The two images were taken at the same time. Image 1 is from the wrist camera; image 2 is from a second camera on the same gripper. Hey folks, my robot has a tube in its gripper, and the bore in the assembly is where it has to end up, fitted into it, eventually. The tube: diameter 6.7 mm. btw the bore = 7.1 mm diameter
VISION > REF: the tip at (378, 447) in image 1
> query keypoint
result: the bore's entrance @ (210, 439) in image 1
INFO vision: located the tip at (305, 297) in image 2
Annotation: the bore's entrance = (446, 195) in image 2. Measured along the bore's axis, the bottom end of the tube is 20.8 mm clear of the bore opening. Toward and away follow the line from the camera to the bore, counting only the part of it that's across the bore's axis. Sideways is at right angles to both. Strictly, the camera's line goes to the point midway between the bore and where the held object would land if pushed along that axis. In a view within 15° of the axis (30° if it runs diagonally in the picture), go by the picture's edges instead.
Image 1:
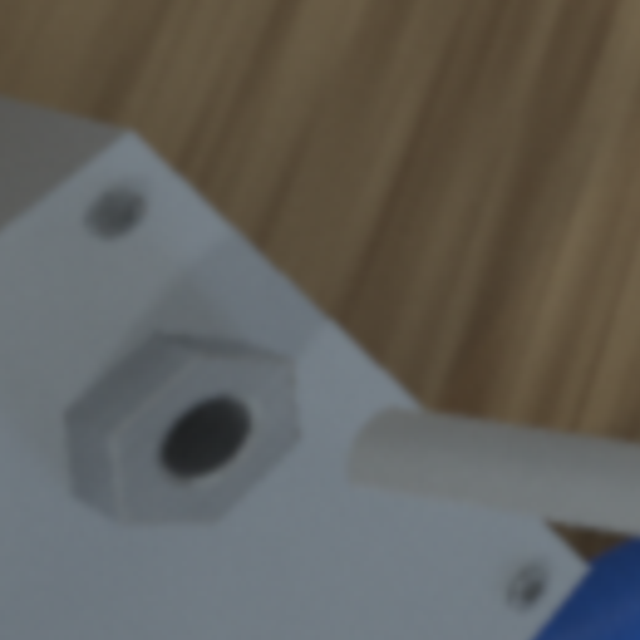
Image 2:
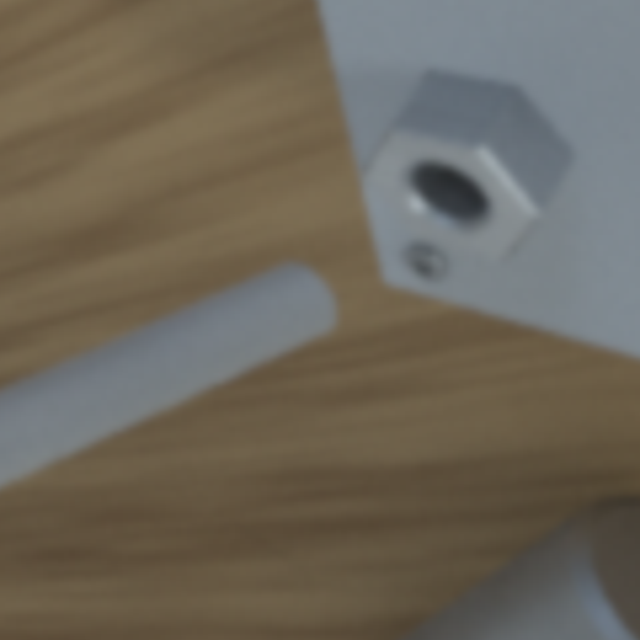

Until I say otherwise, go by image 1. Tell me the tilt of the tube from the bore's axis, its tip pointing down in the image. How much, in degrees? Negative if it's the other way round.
10
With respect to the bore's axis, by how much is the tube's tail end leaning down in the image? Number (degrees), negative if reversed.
-10
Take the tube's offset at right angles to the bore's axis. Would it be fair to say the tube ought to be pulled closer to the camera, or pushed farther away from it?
pulled
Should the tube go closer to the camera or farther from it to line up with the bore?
Closer
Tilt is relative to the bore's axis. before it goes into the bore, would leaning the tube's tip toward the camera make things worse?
yes
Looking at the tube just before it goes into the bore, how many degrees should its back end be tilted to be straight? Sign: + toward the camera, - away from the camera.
+18°
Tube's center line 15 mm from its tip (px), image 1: (520, 469)
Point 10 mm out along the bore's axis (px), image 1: (259, 462)
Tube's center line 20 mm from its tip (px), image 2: (155, 366)
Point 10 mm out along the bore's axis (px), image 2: (407, 256)
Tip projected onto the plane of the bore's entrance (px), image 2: (391, 170)
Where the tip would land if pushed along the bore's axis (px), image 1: (272, 401)
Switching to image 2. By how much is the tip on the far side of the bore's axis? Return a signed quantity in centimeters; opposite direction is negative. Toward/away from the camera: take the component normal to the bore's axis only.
0.1
